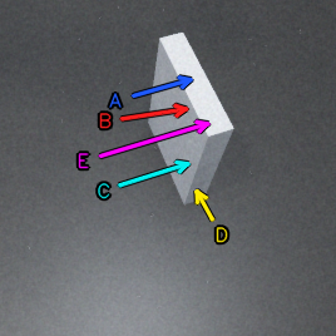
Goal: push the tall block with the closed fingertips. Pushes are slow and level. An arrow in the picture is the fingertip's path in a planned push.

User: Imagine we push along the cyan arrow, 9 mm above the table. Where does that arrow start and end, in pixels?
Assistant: From (119, 185) to (187, 163)

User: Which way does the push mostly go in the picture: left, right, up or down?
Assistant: right

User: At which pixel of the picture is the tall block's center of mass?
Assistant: (183, 124)

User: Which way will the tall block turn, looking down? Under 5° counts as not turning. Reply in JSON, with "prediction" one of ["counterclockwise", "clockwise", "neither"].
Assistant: {"prediction": "counterclockwise"}
